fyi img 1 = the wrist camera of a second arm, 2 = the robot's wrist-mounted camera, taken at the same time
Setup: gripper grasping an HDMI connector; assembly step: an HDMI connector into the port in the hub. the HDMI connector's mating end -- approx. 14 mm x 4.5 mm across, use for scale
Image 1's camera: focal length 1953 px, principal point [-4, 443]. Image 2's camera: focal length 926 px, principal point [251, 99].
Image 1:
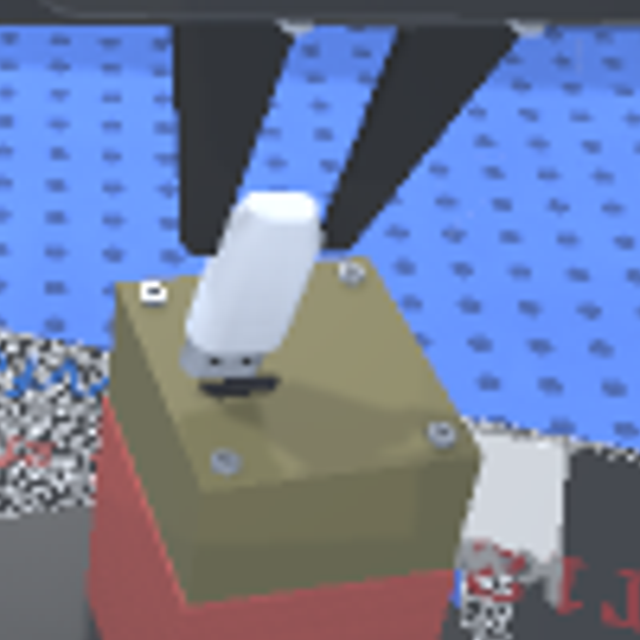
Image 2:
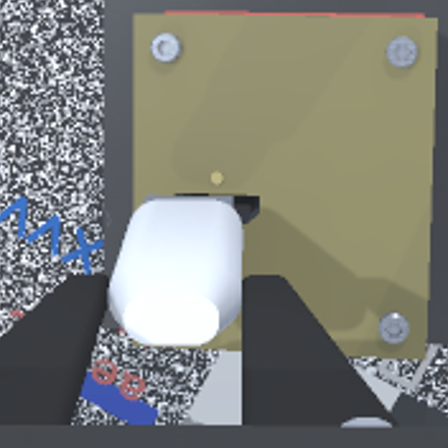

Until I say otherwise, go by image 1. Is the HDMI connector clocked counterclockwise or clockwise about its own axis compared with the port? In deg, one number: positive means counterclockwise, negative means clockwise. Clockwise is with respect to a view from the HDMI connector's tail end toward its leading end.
0.0
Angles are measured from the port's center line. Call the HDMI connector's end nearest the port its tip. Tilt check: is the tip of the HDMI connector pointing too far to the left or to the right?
left
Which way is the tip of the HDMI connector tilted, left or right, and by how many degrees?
Left, 9.0 degrees
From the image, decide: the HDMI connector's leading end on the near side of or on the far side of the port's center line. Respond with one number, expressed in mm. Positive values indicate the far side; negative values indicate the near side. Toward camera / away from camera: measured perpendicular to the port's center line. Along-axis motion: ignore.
-0.7
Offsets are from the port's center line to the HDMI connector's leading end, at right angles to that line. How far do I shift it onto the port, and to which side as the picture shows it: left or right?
3.9 mm to the right
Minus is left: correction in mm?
3.9 mm
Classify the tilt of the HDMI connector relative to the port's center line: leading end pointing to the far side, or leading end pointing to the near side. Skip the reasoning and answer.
Far side
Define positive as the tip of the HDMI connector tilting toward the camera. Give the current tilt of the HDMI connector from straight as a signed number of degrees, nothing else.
-5.6
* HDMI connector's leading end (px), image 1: [220, 368]
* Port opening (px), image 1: [241, 386]
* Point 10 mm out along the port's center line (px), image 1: [247, 342]
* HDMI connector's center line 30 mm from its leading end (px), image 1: [267, 244]
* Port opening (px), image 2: [216, 208]
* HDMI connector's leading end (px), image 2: [189, 208]
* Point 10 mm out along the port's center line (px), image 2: [208, 222]
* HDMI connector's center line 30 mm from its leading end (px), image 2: [176, 289]
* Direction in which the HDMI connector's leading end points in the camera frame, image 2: [-0.01, -0.24, 0.97]
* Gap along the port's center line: 4.0 mm
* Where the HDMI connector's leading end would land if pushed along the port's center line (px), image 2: [193, 203]
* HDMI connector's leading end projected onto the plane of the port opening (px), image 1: [218, 386]
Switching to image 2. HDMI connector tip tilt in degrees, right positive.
-6.1
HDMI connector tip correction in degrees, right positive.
6.1
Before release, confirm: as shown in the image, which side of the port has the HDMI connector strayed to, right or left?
Left
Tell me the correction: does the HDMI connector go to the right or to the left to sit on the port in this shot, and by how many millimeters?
To the right, 3.9 millimeters
